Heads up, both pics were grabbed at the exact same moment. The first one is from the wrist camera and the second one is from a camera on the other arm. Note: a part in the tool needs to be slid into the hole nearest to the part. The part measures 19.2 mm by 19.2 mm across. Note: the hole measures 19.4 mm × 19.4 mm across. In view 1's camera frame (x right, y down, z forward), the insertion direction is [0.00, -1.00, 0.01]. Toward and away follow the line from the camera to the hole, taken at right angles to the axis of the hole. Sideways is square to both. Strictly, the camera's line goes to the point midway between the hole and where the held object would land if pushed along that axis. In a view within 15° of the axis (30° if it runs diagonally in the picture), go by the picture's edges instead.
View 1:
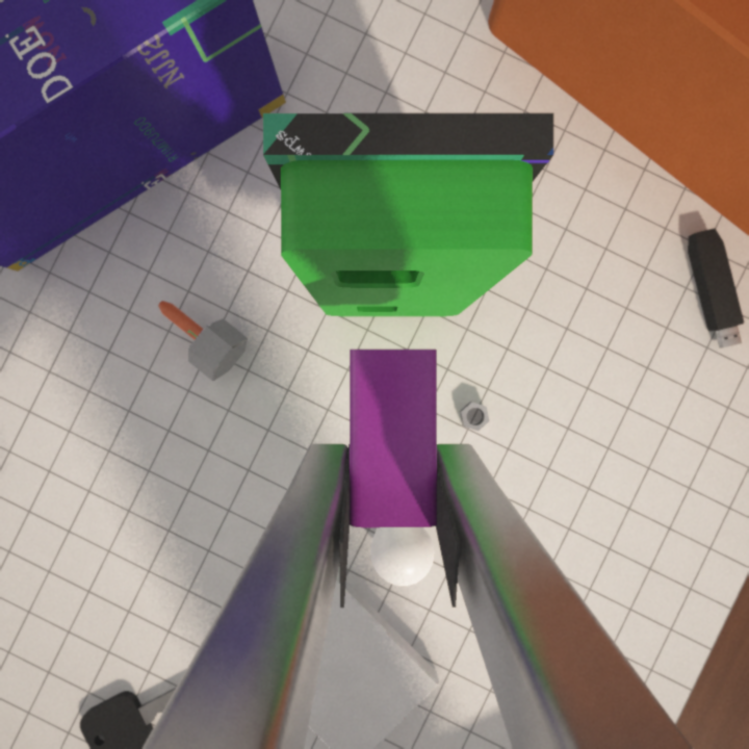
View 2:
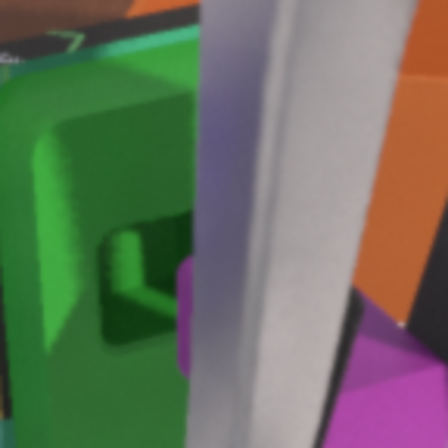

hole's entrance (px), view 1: (377, 279)
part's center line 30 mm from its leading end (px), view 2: (350, 413)
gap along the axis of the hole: 17.6 mm
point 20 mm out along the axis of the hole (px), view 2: (226, 345)

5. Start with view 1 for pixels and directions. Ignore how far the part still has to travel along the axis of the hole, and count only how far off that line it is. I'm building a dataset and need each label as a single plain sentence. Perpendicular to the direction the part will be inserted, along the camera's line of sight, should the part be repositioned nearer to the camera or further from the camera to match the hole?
It should be repositioned further from the camera.
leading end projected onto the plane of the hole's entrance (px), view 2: (183, 249)

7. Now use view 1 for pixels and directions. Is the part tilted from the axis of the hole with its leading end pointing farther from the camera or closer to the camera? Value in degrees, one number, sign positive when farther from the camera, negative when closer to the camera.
0.0

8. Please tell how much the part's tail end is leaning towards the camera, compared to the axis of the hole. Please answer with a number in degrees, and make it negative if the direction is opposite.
0.0
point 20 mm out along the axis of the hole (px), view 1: (377, 362)
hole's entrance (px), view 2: (163, 281)
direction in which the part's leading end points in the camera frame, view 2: [-0.46, -0.47, 0.75]
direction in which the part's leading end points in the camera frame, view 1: [0.00, -1.00, 0.01]
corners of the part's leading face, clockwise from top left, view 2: (176, 259), (301, 228), (298, 347), (178, 380)
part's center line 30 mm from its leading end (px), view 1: (391, 480)
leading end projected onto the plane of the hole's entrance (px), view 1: (392, 276)
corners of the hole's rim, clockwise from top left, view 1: (334, 271), (421, 271), (414, 287), (340, 287)
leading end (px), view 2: (239, 304)
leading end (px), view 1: (391, 351)
